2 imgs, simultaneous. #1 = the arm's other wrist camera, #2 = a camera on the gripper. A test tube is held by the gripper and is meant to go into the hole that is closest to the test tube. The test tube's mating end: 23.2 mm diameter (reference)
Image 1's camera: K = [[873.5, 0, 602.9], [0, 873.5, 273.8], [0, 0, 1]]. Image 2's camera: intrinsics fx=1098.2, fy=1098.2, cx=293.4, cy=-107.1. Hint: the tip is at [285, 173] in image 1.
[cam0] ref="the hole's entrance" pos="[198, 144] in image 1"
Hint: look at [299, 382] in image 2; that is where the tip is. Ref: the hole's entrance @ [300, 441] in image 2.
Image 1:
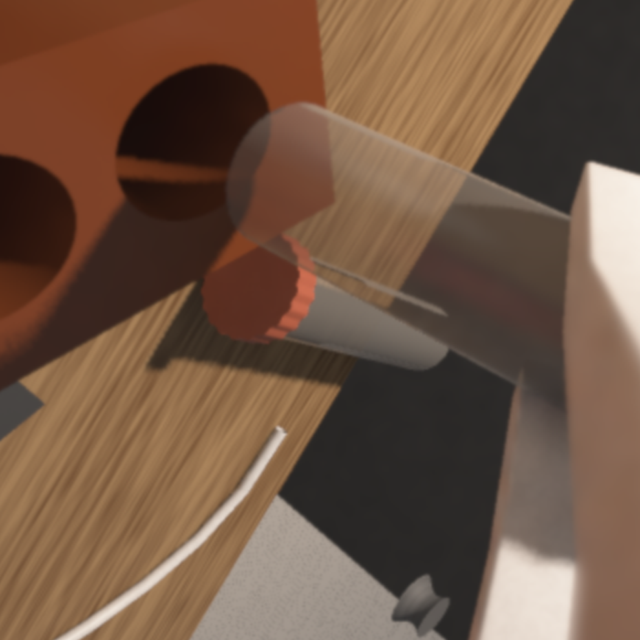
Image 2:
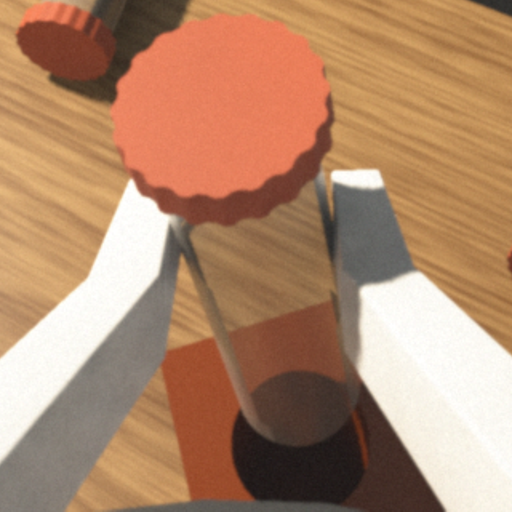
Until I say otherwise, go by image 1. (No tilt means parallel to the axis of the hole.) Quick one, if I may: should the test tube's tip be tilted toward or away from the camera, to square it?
Toward
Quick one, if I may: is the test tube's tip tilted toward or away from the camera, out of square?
Away
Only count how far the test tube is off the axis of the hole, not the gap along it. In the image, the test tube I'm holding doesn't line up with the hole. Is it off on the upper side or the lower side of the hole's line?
upper
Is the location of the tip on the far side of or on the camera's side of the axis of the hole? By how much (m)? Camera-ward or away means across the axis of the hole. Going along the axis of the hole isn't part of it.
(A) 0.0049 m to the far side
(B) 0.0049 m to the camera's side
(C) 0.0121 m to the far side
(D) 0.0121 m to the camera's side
A
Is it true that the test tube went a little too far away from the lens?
Yes
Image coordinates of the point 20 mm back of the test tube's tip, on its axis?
[381, 220]
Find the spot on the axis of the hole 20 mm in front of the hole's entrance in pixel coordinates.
[285, 204]
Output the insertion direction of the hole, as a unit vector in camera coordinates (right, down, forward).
[-0.80, -0.49, 0.36]
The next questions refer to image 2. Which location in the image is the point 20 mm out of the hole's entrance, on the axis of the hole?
[299, 401]
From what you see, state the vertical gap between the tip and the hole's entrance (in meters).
0.0124
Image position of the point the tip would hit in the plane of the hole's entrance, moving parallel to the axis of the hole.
[299, 407]
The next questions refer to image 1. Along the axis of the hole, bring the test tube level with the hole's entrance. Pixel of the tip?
[233, 139]
